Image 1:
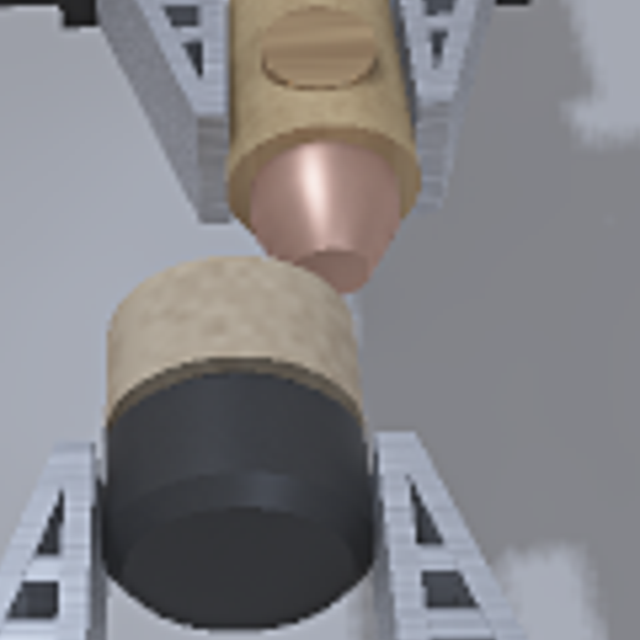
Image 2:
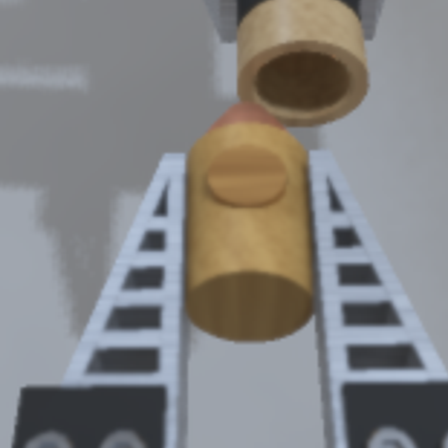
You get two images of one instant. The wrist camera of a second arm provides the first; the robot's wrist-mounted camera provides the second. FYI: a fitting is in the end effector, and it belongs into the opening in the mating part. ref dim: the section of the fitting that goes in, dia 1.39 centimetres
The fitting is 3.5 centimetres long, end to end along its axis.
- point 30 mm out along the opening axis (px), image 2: (313, 245)
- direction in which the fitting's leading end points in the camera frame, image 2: [0.03, -0.65, 0.76]
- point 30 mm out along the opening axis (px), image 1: (223, 114)
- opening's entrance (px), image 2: (302, 86)
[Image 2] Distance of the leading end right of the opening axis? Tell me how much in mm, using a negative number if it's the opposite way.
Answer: -9
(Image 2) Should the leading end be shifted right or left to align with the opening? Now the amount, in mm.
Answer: right, 9 mm
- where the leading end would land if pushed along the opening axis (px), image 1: (336, 332)
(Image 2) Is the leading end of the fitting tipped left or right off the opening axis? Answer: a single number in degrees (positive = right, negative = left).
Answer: 0
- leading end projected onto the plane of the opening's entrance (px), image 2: (246, 85)
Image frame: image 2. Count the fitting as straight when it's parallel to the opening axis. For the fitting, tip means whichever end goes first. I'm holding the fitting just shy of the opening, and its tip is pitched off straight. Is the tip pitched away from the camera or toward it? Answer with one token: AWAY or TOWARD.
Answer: AWAY
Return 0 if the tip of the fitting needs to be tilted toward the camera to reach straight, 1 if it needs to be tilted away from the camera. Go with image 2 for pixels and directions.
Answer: 0
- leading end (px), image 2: (246, 118)
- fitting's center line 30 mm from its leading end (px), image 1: (310, 40)
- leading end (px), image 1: (330, 273)
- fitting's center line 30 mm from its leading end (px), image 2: (249, 277)
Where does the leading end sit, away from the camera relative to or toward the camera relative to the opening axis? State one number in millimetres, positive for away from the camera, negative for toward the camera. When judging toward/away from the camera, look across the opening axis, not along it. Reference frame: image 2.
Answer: -1
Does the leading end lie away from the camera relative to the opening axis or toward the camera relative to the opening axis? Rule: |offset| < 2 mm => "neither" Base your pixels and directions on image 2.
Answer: neither
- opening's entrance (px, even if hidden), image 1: (231, 340)
